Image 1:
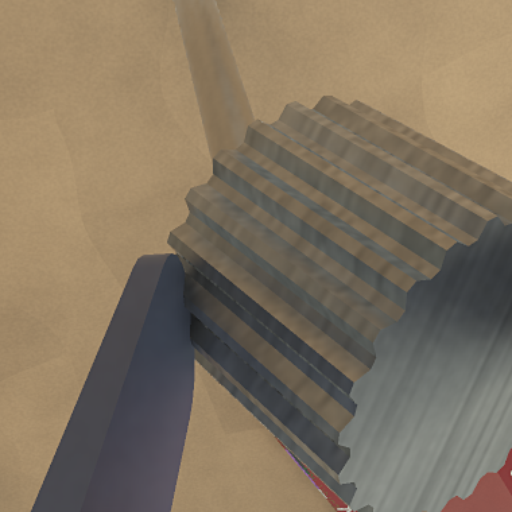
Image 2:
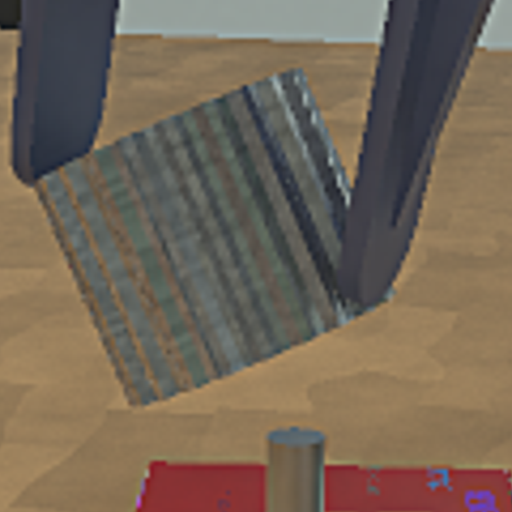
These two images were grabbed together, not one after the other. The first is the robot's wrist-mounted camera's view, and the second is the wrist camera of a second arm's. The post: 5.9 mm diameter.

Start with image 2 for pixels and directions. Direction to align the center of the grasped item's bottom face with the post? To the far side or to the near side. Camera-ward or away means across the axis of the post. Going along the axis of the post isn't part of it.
Far side
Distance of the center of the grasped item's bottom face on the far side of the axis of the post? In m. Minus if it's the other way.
-0.001
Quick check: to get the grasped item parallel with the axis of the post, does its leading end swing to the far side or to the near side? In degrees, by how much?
11 degrees to the far side
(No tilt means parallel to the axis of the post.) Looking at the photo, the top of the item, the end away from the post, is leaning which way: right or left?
left
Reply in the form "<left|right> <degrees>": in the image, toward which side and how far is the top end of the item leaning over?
left 24
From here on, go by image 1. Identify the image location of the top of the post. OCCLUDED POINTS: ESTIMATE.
[253, 208]
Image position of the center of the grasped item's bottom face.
[295, 239]
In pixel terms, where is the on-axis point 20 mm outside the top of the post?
[289, 338]
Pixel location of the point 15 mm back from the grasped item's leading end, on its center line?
[403, 316]
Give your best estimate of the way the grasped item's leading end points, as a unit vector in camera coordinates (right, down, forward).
[-0.66, -0.40, 0.64]
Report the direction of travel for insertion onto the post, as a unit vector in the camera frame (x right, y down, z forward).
[-0.26, -0.54, 0.80]
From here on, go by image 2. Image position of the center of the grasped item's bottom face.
[263, 350]
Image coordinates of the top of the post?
[296, 436]
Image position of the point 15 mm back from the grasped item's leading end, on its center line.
[202, 209]
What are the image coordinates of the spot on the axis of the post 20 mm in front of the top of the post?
[299, 240]
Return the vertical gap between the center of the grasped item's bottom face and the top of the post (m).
0.009
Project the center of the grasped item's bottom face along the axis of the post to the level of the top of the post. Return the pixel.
[262, 438]
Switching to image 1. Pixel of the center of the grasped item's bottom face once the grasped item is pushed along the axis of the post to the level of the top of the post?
[278, 187]
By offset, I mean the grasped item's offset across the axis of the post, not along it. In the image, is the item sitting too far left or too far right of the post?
Right
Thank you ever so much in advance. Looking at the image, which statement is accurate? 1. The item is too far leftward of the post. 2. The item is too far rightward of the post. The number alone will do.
2
